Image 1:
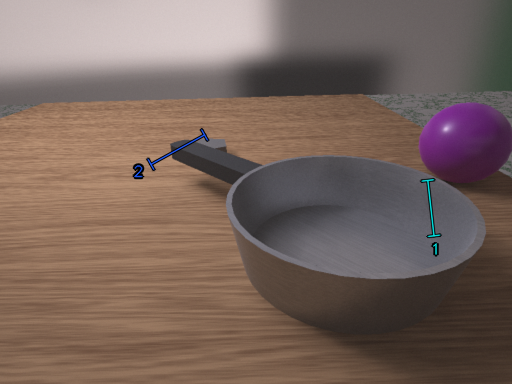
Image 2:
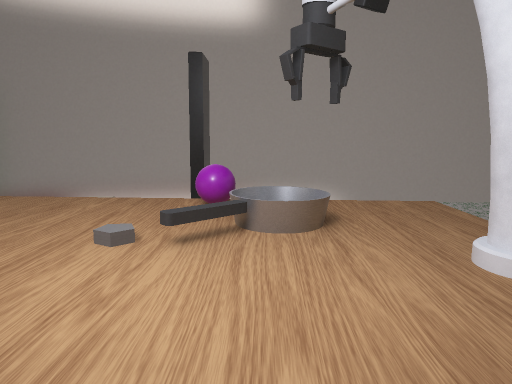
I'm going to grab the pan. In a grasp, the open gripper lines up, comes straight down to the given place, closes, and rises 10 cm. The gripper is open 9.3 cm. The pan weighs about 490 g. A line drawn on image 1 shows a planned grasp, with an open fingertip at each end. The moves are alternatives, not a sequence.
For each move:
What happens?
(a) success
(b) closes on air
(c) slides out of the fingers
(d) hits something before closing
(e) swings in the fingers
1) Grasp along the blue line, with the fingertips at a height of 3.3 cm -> e
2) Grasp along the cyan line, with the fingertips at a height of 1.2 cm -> d
